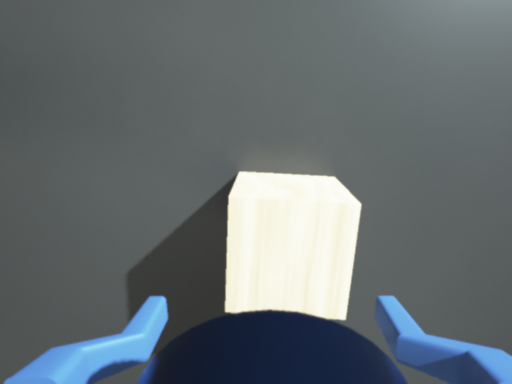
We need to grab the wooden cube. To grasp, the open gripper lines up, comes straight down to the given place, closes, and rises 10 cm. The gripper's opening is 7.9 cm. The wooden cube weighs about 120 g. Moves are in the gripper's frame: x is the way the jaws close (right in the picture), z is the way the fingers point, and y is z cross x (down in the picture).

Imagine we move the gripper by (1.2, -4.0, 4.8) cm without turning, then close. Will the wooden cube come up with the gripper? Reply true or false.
false

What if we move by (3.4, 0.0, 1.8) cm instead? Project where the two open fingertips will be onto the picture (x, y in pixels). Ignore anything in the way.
(256, 284) and (442, 284)

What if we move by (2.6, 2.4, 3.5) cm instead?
(243, 309) and (402, 309)

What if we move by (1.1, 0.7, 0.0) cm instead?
(196, 325) and (402, 326)

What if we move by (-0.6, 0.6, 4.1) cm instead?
(180, 272) and (336, 271)
